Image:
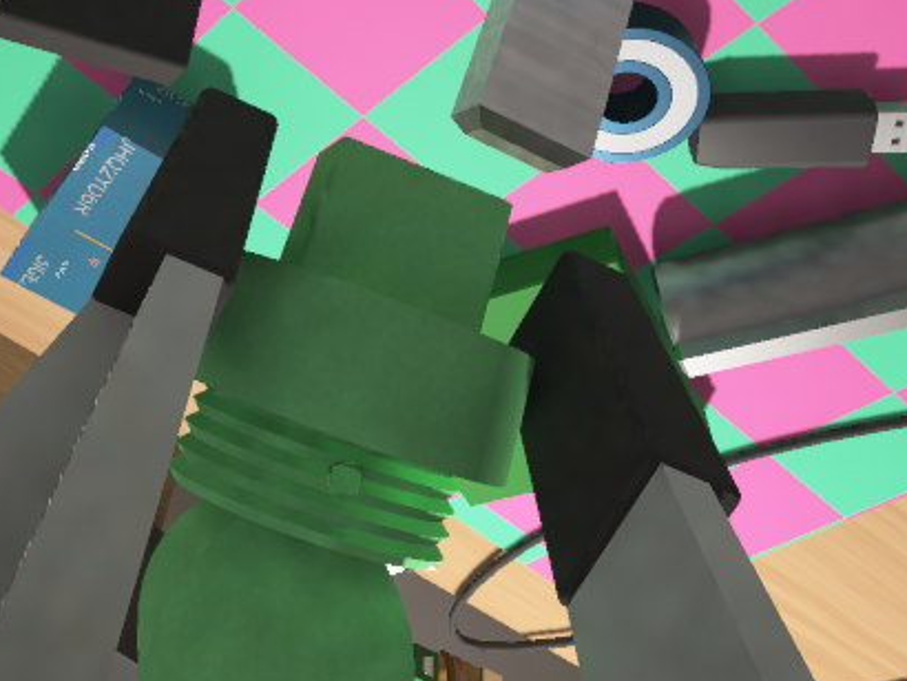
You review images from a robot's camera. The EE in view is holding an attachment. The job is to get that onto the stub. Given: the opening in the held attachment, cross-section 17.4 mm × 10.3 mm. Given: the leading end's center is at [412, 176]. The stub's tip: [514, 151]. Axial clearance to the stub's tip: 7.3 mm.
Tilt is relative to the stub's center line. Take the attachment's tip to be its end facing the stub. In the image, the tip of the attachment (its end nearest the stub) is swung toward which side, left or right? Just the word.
left

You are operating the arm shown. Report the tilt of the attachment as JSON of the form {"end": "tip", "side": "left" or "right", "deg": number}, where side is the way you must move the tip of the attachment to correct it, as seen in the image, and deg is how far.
{"end": "tip", "side": "right", "deg": 2}

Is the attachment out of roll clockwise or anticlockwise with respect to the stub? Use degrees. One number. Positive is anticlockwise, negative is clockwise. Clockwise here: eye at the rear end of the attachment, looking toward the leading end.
+2

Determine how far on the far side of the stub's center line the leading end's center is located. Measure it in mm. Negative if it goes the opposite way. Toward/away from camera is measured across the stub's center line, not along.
+0.6

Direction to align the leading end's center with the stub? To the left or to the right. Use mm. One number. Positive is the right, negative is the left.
+11.1

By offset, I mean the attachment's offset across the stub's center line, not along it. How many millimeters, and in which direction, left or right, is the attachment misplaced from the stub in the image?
11.1 mm, left

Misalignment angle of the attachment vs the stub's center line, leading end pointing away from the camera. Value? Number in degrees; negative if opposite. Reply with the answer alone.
-1

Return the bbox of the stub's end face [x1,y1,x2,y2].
[464, 128, 565, 173]

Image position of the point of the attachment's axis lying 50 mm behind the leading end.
[259, 658]

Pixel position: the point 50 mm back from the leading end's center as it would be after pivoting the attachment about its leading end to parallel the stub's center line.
[239, 653]

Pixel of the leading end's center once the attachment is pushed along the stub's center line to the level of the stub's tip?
[431, 122]

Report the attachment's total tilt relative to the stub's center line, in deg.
3°
